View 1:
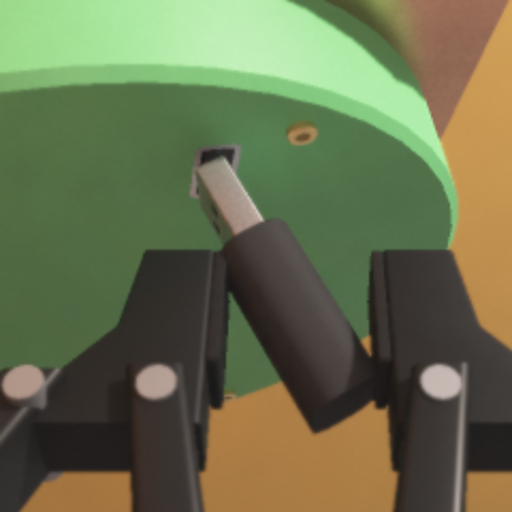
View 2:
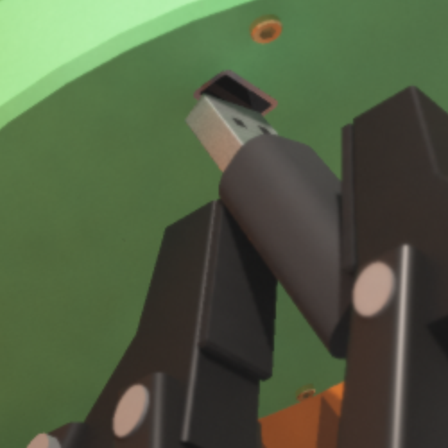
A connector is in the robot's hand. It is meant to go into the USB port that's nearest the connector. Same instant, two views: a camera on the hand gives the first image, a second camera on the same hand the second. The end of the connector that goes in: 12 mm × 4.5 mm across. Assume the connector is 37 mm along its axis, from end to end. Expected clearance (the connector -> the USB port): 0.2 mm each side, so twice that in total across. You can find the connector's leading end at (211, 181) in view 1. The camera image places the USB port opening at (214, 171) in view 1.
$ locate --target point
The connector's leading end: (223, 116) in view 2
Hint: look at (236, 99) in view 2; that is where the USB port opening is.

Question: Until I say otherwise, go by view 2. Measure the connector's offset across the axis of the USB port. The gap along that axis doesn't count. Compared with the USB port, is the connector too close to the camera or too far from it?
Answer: Too close
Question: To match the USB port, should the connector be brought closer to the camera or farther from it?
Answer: Farther
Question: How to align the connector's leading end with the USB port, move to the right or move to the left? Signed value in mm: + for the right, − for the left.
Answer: 2.5
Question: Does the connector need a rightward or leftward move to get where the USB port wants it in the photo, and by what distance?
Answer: Rightward, 2.5 mm
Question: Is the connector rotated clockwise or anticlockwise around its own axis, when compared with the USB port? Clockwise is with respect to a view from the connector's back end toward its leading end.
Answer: anticlockwise
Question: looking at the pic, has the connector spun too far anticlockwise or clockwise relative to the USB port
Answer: anticlockwise
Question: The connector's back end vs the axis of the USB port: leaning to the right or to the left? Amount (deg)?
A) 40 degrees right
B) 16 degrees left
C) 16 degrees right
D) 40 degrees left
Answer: C
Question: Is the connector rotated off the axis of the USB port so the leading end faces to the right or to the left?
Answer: left
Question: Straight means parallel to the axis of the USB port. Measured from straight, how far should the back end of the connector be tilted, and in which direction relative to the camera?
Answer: 9°, away from the camera
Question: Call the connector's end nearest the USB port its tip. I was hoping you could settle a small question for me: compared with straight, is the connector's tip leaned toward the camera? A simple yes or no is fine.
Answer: No
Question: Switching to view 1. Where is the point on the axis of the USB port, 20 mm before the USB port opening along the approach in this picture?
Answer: (238, 294)
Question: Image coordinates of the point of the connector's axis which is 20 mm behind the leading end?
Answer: (280, 295)
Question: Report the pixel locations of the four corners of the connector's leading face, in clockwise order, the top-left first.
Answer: (193, 167), (223, 153), (227, 193), (200, 207)
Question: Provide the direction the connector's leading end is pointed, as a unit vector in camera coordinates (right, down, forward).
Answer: [-0.50, -0.75, 0.43]
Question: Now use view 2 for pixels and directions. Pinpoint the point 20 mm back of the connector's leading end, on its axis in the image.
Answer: (298, 211)
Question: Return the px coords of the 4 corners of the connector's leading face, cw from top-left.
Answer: (202, 92), (260, 112), (242, 138), (183, 120)
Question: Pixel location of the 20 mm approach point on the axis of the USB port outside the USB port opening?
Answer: (275, 224)
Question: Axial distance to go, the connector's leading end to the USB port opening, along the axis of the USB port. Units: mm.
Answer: 3.3 mm
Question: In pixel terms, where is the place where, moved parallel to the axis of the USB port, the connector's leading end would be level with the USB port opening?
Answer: (217, 97)
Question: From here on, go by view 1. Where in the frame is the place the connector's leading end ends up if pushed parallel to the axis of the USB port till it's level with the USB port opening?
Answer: (207, 161)
